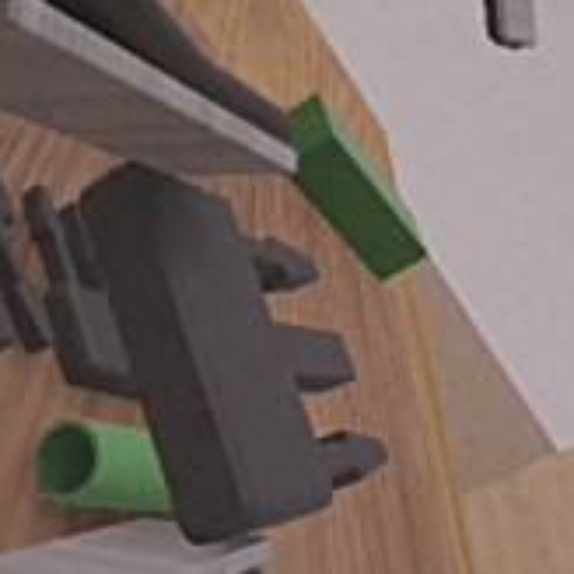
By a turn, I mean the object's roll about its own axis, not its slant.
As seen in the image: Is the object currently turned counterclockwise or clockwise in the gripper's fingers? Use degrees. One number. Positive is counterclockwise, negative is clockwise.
26
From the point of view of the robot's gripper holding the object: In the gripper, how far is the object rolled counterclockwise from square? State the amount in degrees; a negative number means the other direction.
26
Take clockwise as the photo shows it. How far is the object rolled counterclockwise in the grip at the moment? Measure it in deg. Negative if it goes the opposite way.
26
